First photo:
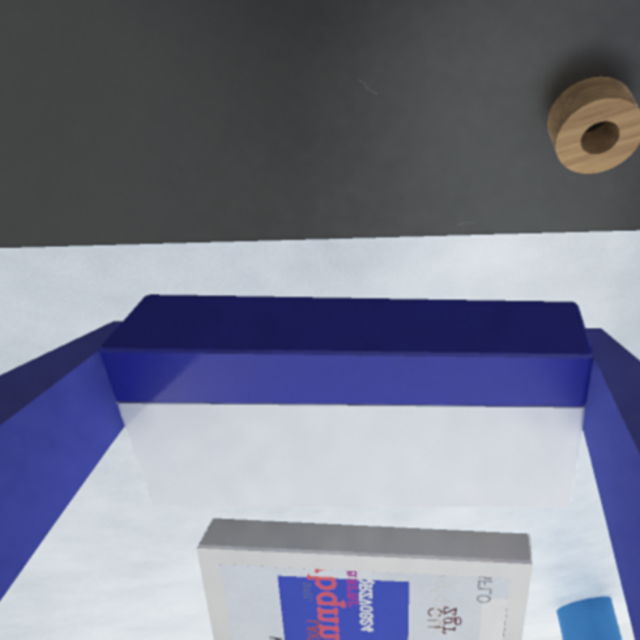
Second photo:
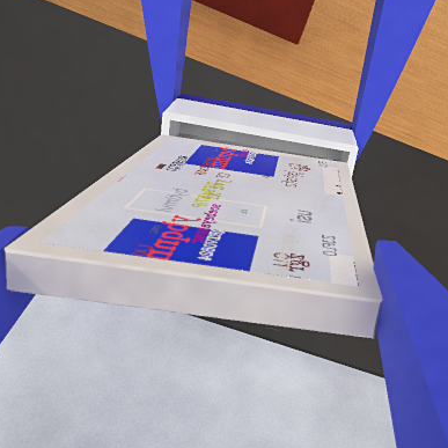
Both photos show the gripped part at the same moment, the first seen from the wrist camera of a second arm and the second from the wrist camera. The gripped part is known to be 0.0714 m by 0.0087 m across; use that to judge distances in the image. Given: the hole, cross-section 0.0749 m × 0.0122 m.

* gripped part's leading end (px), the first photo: [369, 538]
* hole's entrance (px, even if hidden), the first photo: [369, 471]
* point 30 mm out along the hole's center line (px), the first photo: [377, 564]
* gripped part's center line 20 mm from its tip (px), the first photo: [370, 601]
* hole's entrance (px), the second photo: [259, 150]
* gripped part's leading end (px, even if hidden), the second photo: [254, 159]
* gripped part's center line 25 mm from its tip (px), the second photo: [247, 176]
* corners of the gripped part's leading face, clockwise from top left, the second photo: [163, 135], [345, 163], [342, 182], [161, 155]
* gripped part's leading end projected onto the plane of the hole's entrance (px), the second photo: [257, 145]
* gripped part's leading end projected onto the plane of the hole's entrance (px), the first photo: [363, 478]
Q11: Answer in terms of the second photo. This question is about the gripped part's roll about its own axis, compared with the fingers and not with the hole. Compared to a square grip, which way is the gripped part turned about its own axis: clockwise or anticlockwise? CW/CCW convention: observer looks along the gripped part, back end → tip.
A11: clockwise
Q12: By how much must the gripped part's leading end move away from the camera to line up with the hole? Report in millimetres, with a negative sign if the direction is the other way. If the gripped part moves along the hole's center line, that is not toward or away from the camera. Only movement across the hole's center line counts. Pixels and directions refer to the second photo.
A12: +1.9
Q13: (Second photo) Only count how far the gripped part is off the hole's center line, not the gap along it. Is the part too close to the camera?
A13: Yes.
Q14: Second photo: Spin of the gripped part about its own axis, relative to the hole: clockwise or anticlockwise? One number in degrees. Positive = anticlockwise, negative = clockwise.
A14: +2
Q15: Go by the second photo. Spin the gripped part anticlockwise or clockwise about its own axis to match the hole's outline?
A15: clockwise
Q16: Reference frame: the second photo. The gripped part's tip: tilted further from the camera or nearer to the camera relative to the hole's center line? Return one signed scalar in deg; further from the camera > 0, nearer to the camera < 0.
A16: +5
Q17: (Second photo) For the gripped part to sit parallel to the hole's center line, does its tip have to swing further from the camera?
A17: no
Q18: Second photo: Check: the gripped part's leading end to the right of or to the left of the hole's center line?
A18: left
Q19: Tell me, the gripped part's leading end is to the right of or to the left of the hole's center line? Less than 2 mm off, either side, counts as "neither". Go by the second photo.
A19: neither
